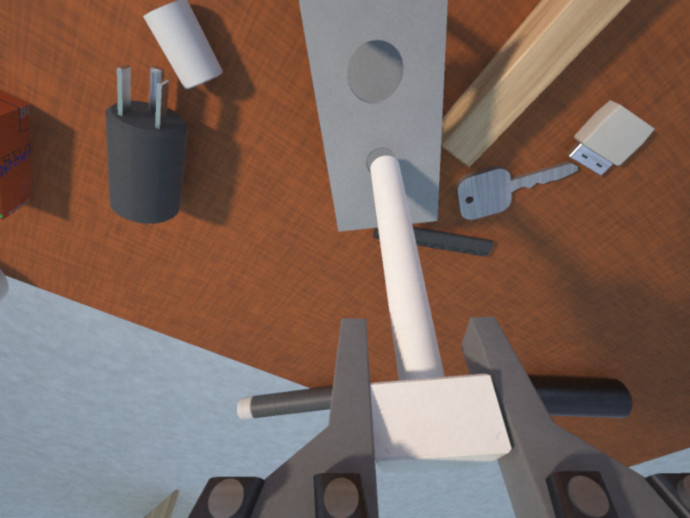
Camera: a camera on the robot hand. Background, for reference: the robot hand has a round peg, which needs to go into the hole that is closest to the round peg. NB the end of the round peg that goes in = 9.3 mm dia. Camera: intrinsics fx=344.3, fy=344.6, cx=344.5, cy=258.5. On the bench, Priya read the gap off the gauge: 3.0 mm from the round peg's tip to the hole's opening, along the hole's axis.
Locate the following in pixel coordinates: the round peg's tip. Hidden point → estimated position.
(384, 165)
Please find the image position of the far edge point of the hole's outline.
(384, 175)
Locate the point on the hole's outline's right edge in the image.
(395, 159)
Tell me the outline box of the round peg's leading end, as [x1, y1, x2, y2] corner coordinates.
[374, 156, 394, 173]
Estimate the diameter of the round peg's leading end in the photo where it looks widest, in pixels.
21
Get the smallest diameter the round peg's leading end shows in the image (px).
16
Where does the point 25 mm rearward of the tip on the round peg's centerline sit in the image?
(394, 222)
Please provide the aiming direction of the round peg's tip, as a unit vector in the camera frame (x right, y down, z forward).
[-0.04, -0.80, 0.59]
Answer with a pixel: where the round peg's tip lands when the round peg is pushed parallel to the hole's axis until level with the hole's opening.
(383, 161)
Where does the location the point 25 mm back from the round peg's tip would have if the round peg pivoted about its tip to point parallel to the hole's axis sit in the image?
(392, 204)
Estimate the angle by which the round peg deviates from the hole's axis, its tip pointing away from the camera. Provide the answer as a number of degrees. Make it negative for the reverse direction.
-14
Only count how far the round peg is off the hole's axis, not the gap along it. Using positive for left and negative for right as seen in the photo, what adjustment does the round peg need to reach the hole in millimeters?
+1 mm
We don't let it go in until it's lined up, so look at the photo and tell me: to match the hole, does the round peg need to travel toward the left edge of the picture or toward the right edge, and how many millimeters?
Toward the left edge, 1 mm
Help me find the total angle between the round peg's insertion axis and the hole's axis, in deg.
15
